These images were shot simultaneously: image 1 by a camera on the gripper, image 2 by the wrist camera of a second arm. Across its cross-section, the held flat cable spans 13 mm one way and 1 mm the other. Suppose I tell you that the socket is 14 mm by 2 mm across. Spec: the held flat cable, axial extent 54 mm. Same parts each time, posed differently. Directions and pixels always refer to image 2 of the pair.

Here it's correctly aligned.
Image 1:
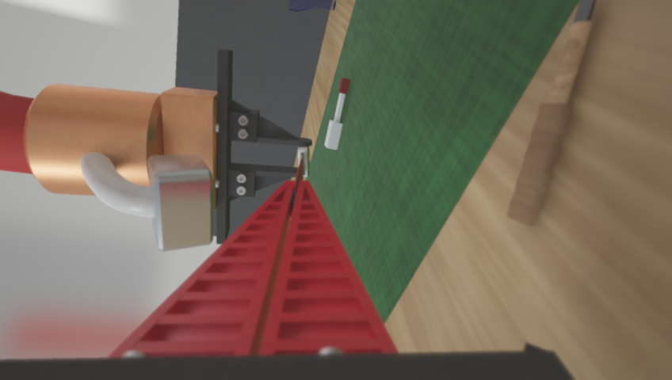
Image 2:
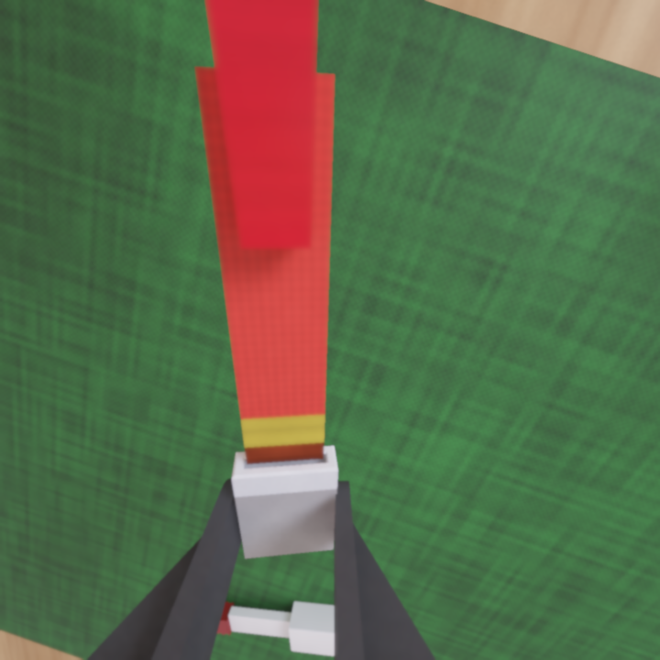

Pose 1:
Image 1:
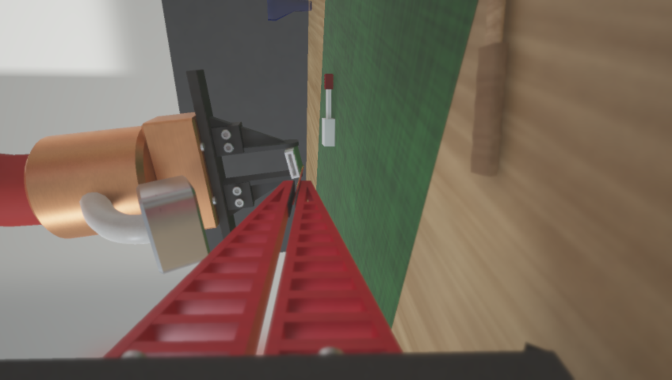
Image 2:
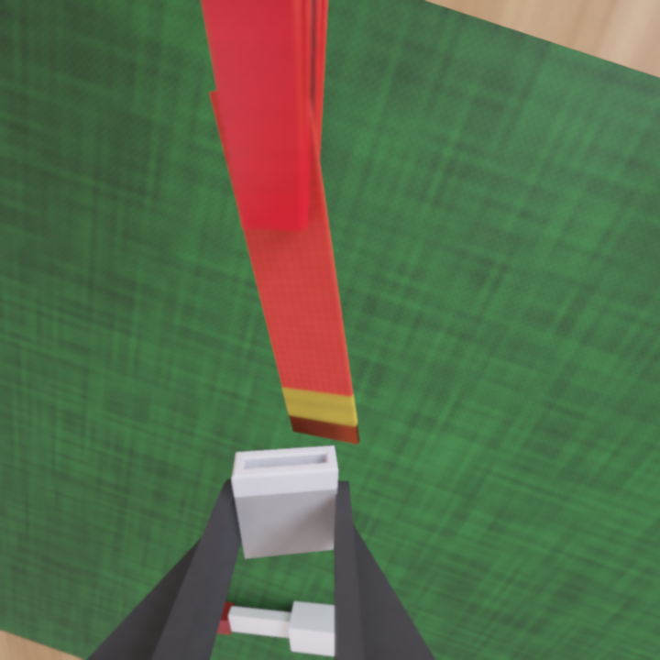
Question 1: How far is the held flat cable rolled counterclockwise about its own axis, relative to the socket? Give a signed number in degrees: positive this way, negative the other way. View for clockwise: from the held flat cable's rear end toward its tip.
-29
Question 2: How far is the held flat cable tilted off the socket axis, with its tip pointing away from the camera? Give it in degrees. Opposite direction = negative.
-4
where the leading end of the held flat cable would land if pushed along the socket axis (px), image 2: (325, 441)

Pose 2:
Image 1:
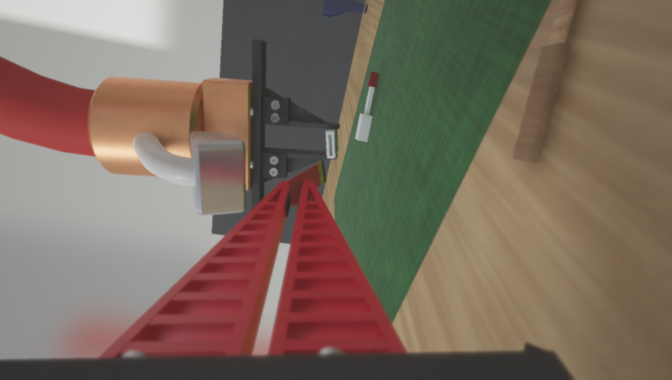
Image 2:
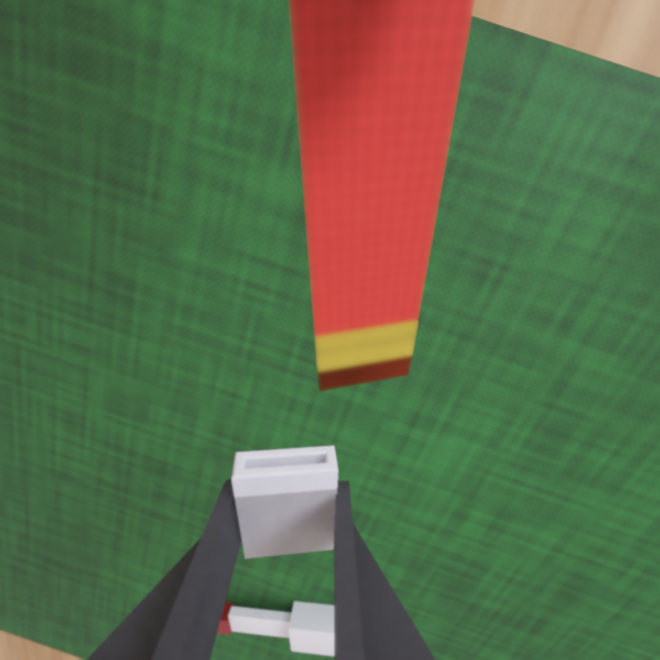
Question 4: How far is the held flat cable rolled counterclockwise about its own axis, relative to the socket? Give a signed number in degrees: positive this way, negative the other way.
5
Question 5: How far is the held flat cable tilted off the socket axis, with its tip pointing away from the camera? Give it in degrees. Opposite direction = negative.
11
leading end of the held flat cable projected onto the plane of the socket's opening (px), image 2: (355, 468)

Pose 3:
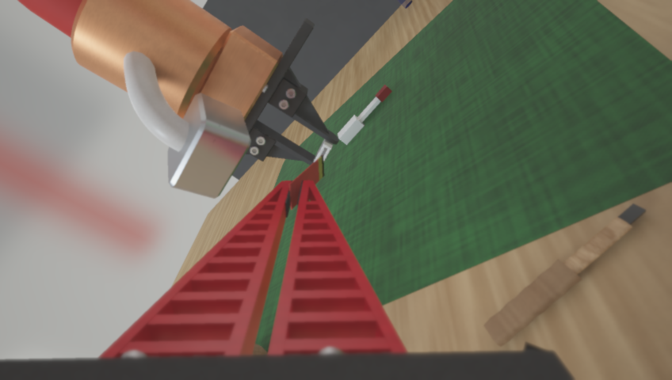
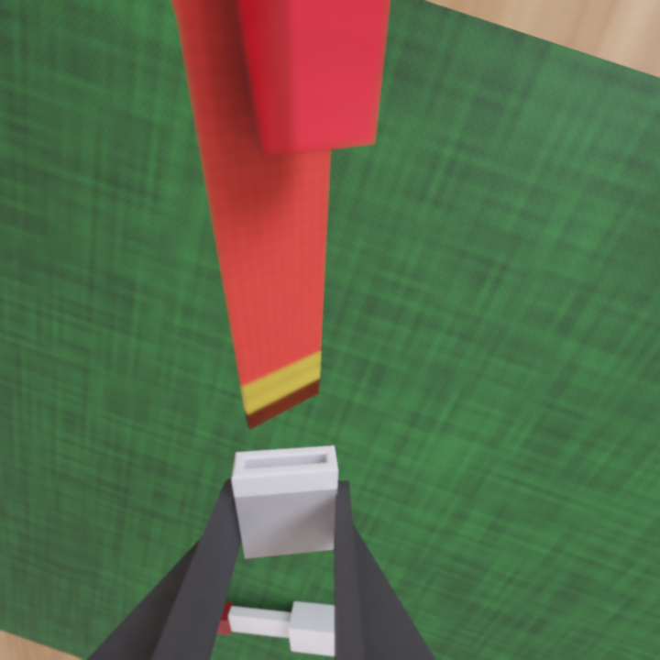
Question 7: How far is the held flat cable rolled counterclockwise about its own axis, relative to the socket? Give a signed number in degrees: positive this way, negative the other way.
30
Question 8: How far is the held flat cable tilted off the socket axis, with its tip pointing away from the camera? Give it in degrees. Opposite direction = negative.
11
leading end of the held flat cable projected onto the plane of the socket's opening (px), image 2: (286, 448)

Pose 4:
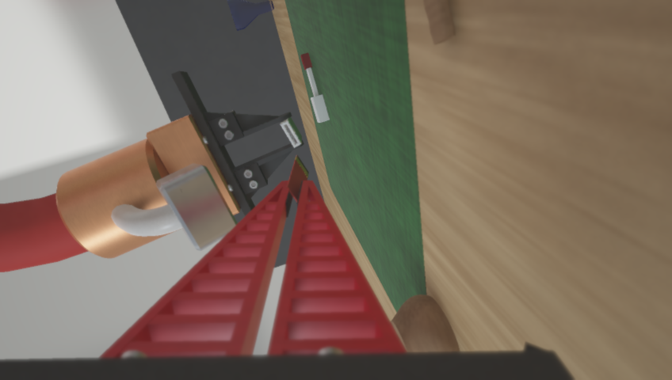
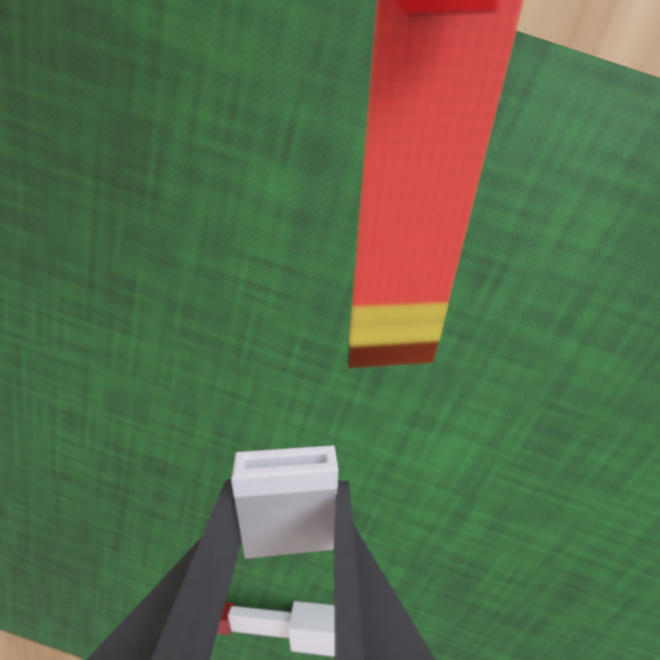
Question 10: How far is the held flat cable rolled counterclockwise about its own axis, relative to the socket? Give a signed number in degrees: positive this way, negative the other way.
2
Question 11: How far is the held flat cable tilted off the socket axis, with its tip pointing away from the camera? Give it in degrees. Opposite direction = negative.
4
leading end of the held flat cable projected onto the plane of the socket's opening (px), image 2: (378, 455)
